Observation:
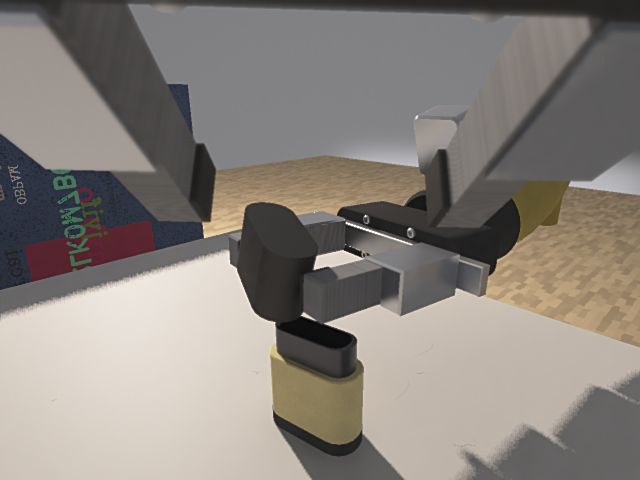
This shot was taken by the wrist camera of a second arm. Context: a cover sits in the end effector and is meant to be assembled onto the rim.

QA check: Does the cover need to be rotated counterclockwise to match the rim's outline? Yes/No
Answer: Yes
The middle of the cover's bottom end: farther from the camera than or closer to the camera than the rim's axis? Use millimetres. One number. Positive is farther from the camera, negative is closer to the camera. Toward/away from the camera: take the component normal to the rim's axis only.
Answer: 5.5
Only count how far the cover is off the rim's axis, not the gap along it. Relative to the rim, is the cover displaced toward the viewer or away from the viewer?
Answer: Away from the viewer
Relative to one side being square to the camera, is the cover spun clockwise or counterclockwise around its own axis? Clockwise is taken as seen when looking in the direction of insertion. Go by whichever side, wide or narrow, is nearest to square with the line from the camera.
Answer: Counterclockwise
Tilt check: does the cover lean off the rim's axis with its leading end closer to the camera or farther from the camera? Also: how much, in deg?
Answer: 10° farther
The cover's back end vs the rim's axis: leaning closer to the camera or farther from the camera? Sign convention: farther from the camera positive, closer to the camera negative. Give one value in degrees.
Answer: -10
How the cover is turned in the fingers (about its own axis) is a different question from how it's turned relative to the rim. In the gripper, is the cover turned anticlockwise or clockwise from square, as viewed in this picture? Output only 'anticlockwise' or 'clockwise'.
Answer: clockwise
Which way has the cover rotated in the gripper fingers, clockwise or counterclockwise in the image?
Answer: Clockwise
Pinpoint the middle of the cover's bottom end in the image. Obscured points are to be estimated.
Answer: (268, 287)
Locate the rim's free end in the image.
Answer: (314, 331)
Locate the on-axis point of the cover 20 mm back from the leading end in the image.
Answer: (275, 251)
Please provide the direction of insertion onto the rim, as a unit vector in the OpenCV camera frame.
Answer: [0.01, 0.94, 0.33]
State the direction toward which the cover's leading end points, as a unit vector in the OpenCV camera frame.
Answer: [-0.21, 0.86, 0.46]
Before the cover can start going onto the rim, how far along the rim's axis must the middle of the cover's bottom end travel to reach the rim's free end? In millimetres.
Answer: 21.5 mm
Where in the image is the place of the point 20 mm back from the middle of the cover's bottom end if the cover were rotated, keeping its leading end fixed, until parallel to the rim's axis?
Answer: (266, 247)
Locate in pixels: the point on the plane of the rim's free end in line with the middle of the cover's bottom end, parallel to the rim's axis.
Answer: (270, 327)
